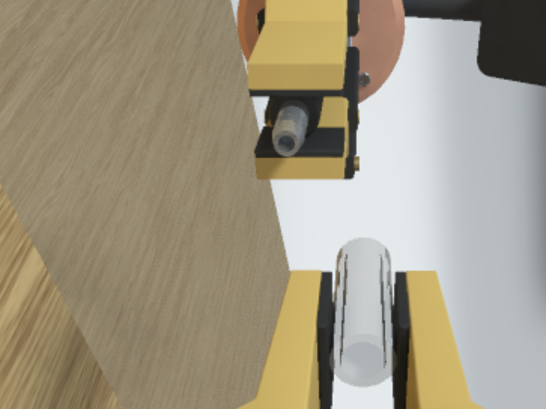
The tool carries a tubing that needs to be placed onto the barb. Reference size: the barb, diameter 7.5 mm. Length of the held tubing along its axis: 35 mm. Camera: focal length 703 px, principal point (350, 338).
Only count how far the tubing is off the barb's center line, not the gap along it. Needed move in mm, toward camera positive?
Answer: 14.2 mm
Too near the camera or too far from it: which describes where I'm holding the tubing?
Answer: Too far from it.
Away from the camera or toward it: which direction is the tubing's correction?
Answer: Toward the camera.
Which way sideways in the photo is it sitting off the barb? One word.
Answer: right
